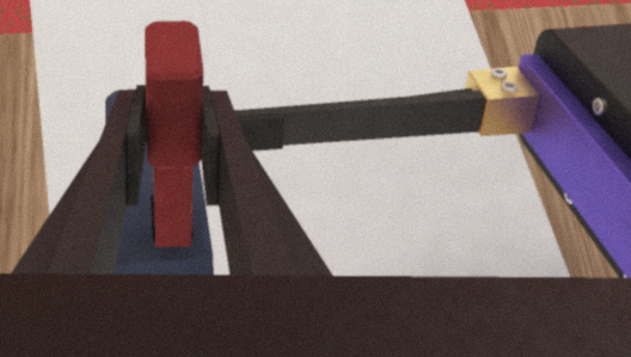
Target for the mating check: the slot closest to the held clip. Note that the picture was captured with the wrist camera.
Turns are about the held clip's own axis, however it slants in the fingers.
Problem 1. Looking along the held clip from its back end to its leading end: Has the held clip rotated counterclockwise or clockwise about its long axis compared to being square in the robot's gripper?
counterclockwise
